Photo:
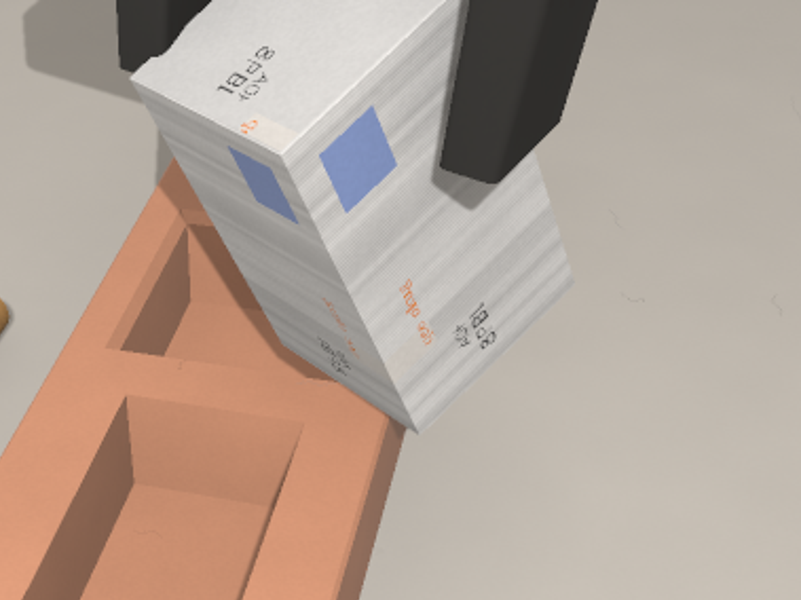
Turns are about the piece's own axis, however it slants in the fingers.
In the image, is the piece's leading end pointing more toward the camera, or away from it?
away
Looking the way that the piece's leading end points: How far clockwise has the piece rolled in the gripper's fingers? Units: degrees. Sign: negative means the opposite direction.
18
